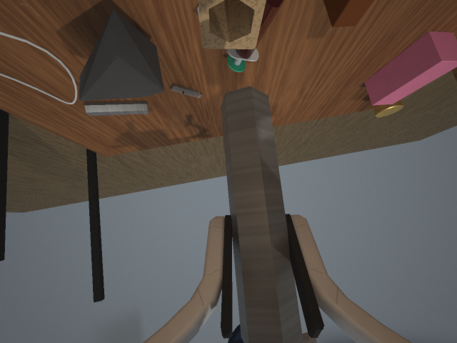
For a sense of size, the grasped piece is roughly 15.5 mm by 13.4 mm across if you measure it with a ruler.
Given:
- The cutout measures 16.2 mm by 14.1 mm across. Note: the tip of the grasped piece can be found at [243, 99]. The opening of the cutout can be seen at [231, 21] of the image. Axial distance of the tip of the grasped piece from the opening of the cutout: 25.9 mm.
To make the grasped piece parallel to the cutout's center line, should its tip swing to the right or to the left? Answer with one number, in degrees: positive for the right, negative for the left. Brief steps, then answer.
Tip at [243, 99]
50 mm back along its center line: [262, 269]
If it were straight, that would be at [254, 270]
The difference has a component of 8.4 px to the right
At about 3.8 px/mm, that's 8.4 / 3.8 = 2.2 mm
Its back end leans asin(2.2 / 50) = 3° that way, so its tip points to the left
So: +3

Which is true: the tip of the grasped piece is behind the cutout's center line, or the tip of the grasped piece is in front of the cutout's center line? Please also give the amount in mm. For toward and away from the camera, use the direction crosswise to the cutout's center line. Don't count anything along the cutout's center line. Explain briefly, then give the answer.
Tip at [243, 99], cutout at [231, 21]
Gap along the axis ≈ 25.9 mm
Pushed straight in, it lands at [238, 30]
Its miss has a component of 9.0 px away from the viewer
Scale that way ≈ 2.72 px/mm
Offset = 9.0 / 2.72 = 3.3 mm
So: 3.3 mm behind

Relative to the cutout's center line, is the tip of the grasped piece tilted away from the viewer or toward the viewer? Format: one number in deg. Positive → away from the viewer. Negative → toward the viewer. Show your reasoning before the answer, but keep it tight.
Tip at [243, 99]
50 mm back along its center line: [262, 269]
If it were straight, that would be at [254, 270]
The difference has a component of 0.4 px away from the viewer
At about 0.97 px/mm, that's 0.4 / 0.97 = 0.4 mm
Its back end leans asin(0.4 / 50) = 0° that way
So: 0

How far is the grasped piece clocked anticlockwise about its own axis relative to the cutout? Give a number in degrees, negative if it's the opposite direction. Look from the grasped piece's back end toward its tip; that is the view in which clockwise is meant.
-9
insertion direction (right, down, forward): [-0.05, -0.98, 0.21]
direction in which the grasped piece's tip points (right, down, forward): [-0.09, -0.98, 0.20]
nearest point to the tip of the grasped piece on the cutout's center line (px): [235, 93]
